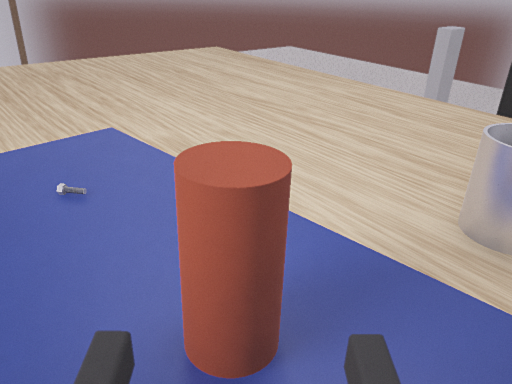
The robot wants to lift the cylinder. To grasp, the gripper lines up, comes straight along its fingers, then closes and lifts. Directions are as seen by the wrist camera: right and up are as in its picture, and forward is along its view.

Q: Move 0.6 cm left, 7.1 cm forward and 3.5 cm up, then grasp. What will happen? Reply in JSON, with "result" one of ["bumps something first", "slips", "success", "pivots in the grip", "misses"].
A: {"result": "slips"}

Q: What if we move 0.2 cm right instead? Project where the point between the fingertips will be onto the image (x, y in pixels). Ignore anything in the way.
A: (245, 350)

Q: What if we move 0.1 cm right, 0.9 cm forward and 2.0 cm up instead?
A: (245, 275)
